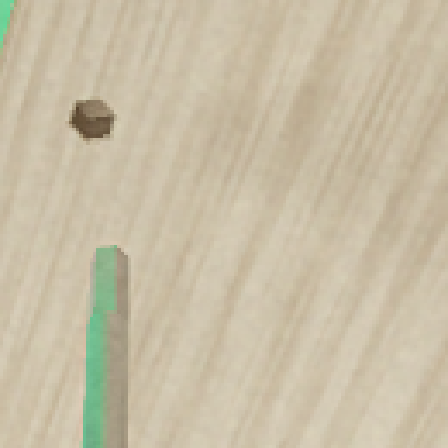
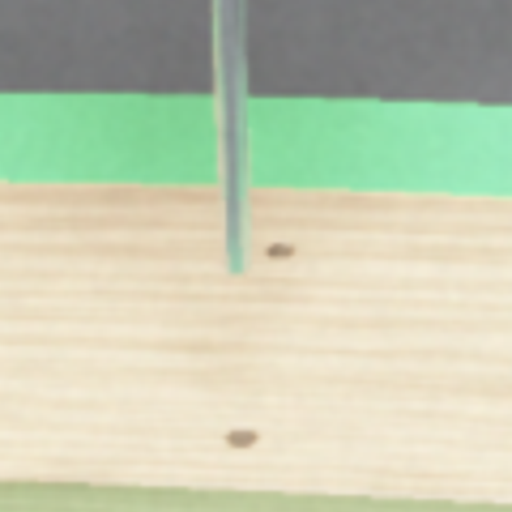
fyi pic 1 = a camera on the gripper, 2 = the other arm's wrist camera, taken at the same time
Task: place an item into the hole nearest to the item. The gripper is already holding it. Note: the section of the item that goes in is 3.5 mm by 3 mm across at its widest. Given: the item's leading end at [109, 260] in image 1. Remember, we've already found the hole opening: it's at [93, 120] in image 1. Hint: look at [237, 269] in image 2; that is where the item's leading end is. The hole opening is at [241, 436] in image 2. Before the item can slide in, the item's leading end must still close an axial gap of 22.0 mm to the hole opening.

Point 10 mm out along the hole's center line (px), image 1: [87, 176]
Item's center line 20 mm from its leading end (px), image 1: [105, 403]
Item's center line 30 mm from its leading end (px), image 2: [229, 29]
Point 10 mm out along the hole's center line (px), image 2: [238, 368]
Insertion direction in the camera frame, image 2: [-0.01, 0.71, 0.70]
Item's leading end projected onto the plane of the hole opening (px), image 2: [244, 422]
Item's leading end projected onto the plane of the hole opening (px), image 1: [121, 131]
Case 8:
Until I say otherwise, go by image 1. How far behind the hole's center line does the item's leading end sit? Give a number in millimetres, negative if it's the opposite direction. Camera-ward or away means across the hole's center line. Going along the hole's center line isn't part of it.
0.6
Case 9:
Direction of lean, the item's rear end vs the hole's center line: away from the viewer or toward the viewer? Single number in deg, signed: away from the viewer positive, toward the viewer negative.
0
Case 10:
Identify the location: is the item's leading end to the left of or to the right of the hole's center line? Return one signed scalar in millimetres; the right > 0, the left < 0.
2.7
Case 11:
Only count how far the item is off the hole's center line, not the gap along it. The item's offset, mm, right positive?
2.7 mm
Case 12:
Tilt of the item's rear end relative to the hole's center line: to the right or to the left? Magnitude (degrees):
Right, 2 degrees
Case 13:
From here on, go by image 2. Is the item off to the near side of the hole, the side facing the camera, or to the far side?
far
